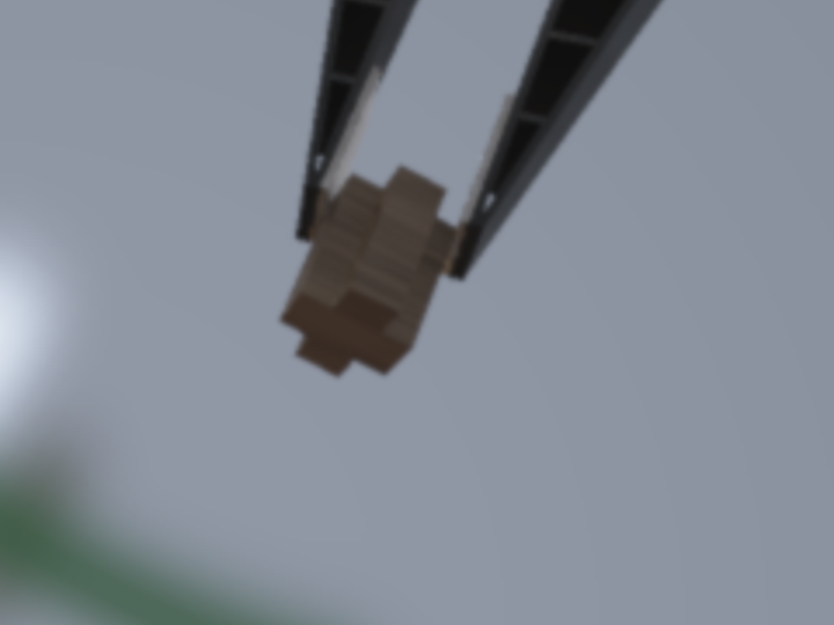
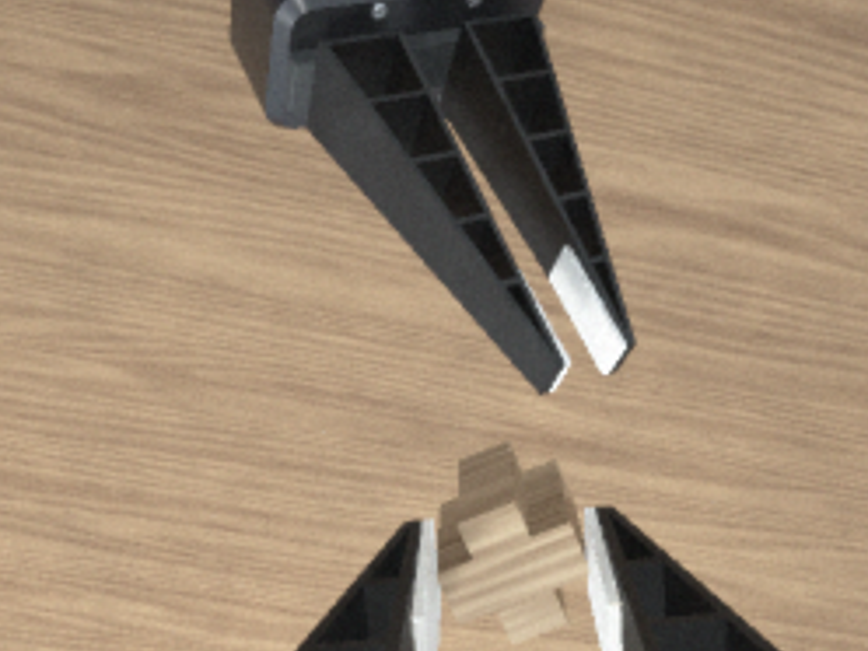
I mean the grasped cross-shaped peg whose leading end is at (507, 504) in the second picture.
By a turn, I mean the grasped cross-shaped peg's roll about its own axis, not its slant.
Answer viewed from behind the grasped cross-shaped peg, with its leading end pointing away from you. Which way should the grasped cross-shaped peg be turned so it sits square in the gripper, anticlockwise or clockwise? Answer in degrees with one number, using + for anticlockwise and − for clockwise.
-18.1
